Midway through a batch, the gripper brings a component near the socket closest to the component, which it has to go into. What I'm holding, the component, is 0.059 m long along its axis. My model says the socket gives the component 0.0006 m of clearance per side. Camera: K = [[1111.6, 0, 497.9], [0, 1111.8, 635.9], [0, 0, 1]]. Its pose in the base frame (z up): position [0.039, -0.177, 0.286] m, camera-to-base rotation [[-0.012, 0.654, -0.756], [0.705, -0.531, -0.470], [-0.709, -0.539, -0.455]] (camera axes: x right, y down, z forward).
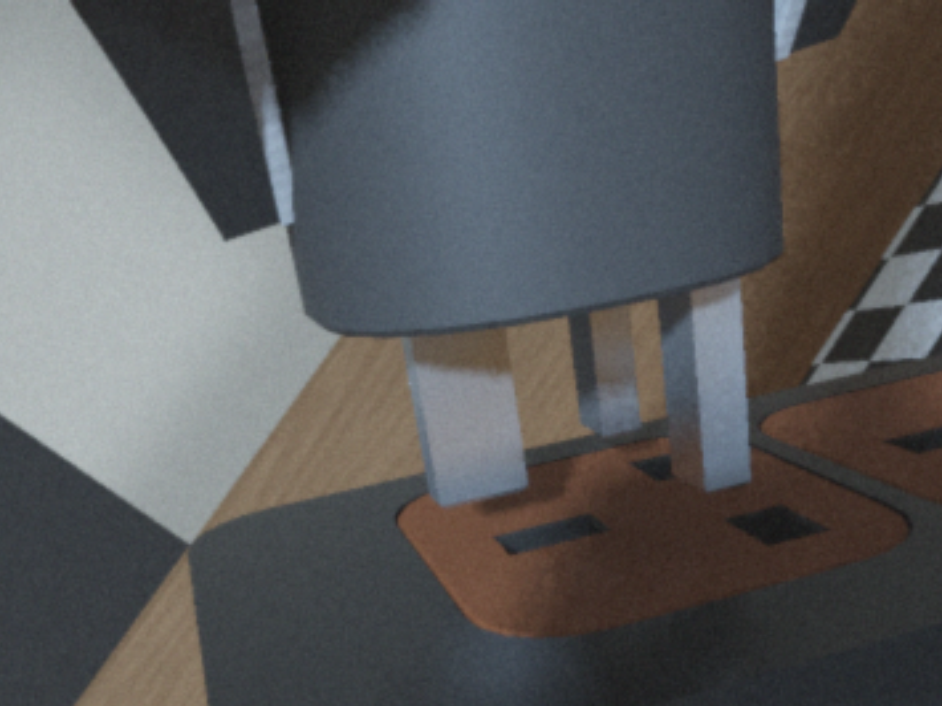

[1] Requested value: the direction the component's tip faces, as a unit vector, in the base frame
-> [0.27, -0.57, -0.78]
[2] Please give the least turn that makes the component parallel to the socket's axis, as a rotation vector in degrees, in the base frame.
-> [0, 0, 0]
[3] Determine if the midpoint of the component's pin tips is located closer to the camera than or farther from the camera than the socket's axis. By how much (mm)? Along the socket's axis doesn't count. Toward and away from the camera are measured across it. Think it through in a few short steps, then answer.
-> Tip at (558, 477), socket at (625, 515)
Gap along the axis ≈ 5.7 mm
Pushed straight in, it lands at (566, 536)
Its miss has a component of 13.8 px closer to the camera
Scale that way ≈ 3.67 px/mm
Offset = 13.8 / 3.67 = 3.8 mm
Answer: Closer, 3.8 mm
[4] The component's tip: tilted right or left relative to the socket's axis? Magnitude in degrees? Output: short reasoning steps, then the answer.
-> Tip at (558, 477)
30 mm back along its center line: (511, 111)
If it were straight, that would be at (511, 111)
The difference has a component of 0.4 px left
At about 12.78 px/mm, that's 0.4 / 12.78 = 0.0 mm
Its tail end leans asin(0.0 / 30) = 0° that way
Answer: 0°
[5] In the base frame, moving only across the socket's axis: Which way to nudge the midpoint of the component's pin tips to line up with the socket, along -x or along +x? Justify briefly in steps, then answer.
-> Move right ≈ 5.7 mm, along [-0.01, 0.80, -0.59]
Move farther from the camera ≈ 3.8 mm, along [-0.96, -0.17, -0.21]
x: 5.7 × -0.01 + 3.8 × -0.96 = -3.7 mm
Answer: -x
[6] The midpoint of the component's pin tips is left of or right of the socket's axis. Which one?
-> Left
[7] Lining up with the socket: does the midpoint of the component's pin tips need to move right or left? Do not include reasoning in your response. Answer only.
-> Right
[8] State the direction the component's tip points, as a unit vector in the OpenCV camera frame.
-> [0.15, 0.90, 0.41]
